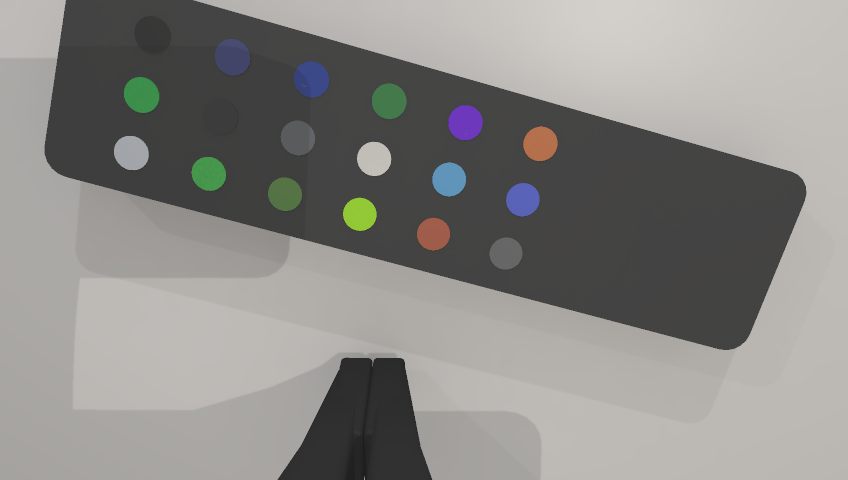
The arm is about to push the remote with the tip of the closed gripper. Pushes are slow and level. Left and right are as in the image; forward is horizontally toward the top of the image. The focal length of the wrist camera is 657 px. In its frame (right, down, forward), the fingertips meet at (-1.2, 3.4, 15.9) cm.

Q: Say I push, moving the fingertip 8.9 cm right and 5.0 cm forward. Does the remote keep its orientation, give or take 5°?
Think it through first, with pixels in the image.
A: The push goes from (373, 380) to (762, 172).
In the image, it goes mostly right.
The center of mass is at (429, 169).
The push's line passes below the center of mass.
Pushing right, below the center of mass, turns it counterclockwise.
Answer: No.
